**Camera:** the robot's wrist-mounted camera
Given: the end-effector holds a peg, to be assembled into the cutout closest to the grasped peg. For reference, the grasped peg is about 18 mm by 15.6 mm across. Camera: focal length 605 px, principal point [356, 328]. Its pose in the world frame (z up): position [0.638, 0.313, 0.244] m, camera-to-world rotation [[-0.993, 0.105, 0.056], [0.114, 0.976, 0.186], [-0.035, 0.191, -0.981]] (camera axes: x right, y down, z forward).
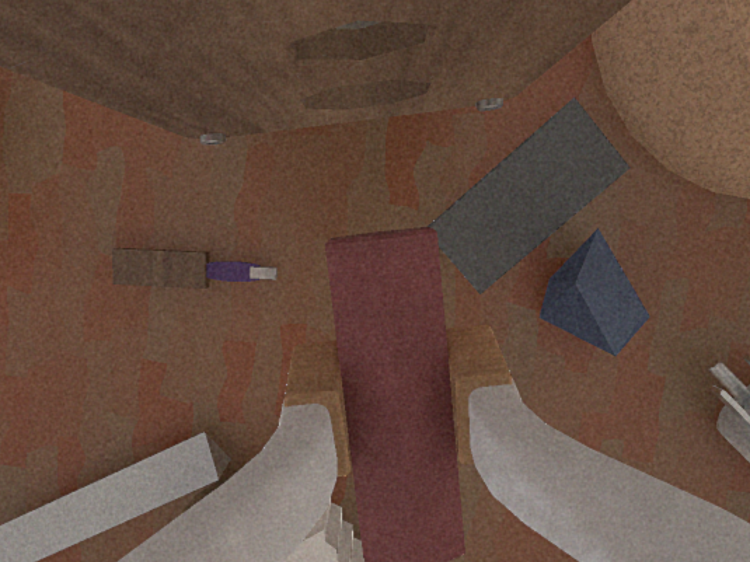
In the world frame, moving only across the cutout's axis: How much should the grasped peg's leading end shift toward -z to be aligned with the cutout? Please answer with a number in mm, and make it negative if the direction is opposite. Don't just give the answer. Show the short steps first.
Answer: Move to the right ≈ 0.0 mm, along [-1.00, 0.00, 0.00]
Move further from the camera ≈ -6.5 mm, along [0.00, 0.00, -1.00]
z: 0.0 × 0.0 + -6.5 × -1.0 = 6.5 mm
So: -6.5
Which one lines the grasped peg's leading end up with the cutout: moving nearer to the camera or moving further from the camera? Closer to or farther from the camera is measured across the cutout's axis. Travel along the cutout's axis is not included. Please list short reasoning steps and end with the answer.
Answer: Tip at [380, 233], cutout at [360, 46]
Gap along the axis ≈ 23.8 mm
Pushed straight in, it lands at [361, 59]
Its miss has a component of 12.7 px further from the camera
Scale that way ≈ 1.95 px/mm
Offset = 12.7 / 1.95 = 6.5 mm
So: Nearer
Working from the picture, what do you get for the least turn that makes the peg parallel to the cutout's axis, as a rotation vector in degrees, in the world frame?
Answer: [0, 0, 0]
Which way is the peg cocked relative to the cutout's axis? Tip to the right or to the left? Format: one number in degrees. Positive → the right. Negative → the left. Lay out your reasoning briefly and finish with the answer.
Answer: Tip at [380, 233]
30 mm back along its center line: [400, 428]
If it were straight, that would be at [400, 428]
The difference has a component of 0.1 px to the left
At about 6.49 px/mm, that's 0.1 / 6.49 = 0.0 mm
Its rear end leans asin(0.0 / 30) = 0° that way
So: 0
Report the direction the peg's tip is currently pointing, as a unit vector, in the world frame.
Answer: [0.00, -1.00, 0.00]
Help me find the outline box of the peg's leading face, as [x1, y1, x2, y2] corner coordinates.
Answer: [329, 226, 432, 239]
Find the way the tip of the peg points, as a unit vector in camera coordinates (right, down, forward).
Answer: [-0.11, -0.98, -0.19]
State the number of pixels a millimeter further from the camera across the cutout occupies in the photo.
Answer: 2.1
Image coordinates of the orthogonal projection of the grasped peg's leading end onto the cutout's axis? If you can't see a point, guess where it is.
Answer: [380, 234]
